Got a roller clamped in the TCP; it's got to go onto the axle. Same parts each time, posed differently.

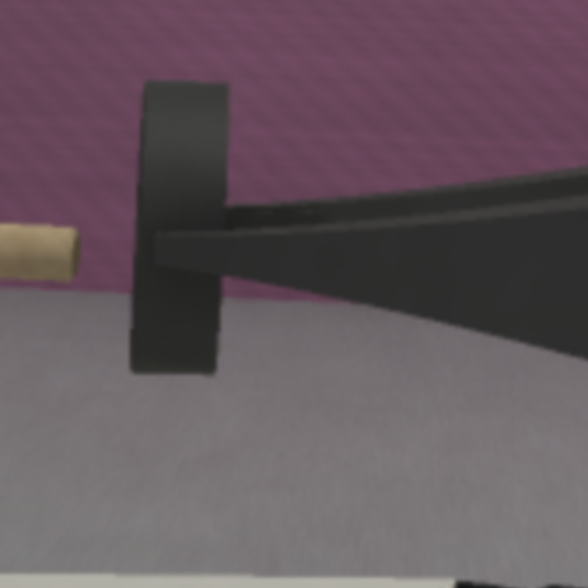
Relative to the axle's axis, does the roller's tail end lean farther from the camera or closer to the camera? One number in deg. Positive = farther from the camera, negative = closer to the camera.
9

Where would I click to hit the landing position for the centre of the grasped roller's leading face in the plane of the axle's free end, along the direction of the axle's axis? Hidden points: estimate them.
(78, 222)

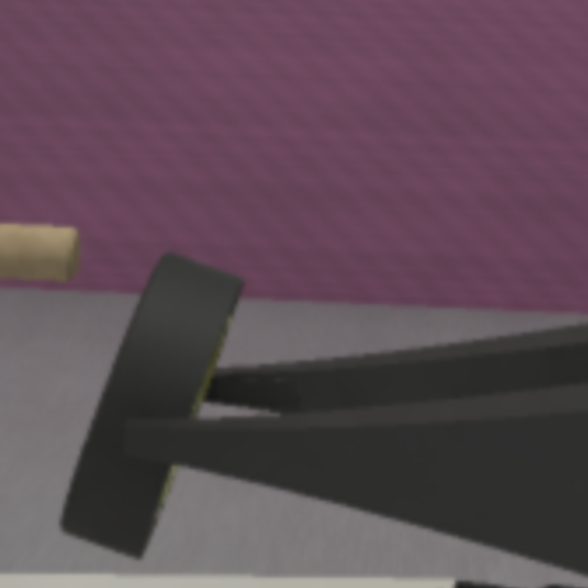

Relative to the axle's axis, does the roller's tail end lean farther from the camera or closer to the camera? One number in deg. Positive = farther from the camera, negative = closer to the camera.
6

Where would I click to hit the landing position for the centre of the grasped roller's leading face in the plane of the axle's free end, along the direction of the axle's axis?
(68, 386)

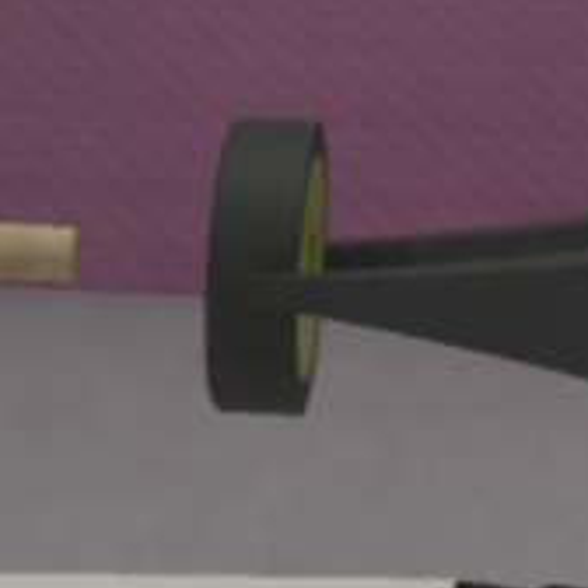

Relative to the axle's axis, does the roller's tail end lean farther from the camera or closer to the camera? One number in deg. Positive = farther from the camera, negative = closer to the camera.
0

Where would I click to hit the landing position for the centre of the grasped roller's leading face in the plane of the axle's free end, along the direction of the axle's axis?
(76, 254)

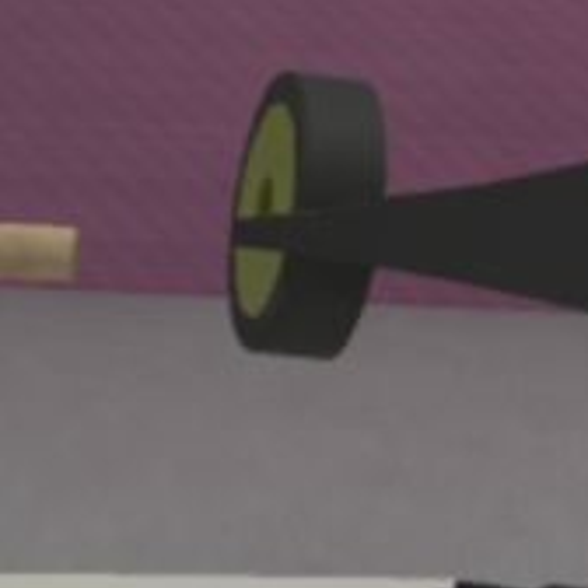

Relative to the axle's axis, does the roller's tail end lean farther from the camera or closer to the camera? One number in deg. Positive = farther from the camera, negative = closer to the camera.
21

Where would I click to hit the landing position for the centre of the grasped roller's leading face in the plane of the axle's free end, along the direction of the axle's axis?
(94, 200)

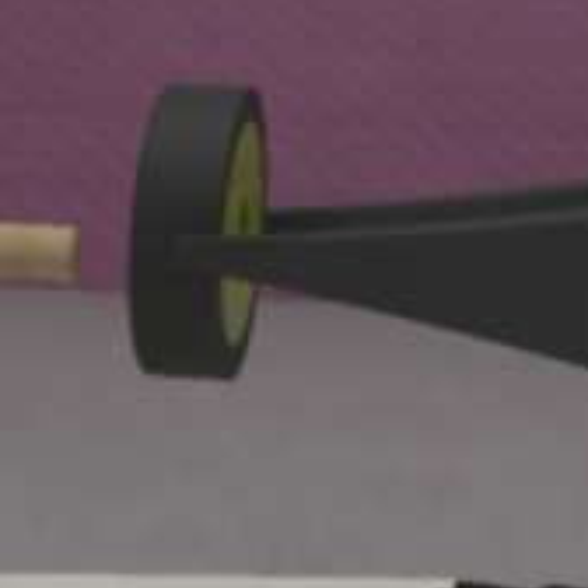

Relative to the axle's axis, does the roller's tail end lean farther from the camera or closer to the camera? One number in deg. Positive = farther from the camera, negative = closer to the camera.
-2

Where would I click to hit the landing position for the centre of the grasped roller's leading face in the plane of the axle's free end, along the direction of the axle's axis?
(77, 223)

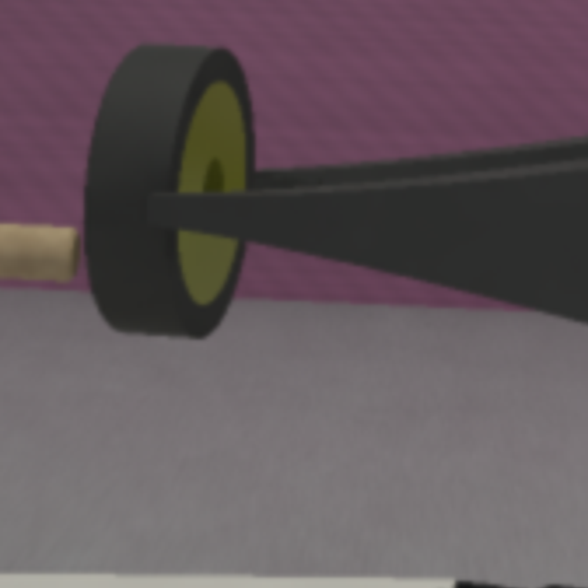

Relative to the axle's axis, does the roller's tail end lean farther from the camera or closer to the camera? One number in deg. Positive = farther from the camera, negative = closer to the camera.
-9

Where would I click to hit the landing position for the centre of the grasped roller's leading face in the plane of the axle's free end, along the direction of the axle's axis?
(85, 184)

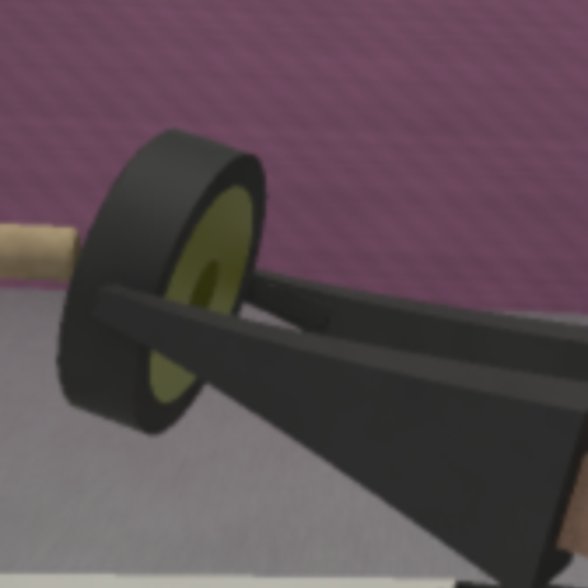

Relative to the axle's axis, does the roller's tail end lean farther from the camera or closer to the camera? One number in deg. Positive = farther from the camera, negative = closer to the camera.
-10

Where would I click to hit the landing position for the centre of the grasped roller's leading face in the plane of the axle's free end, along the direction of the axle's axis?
(75, 263)

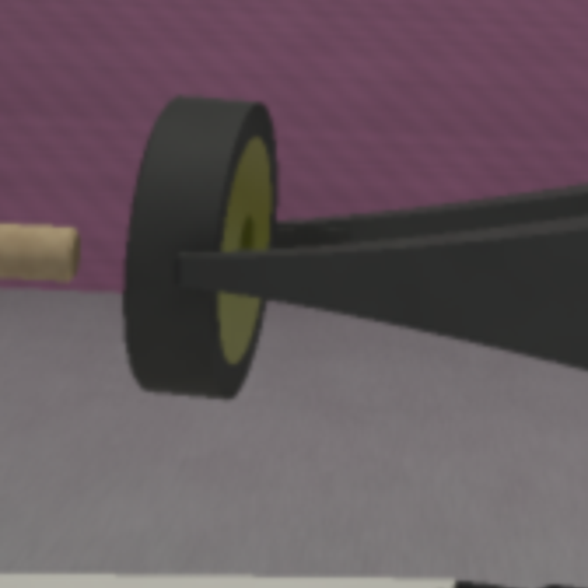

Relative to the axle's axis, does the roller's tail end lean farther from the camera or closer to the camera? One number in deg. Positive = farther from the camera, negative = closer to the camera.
-4

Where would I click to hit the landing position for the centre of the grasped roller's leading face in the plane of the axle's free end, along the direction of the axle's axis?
(72, 237)
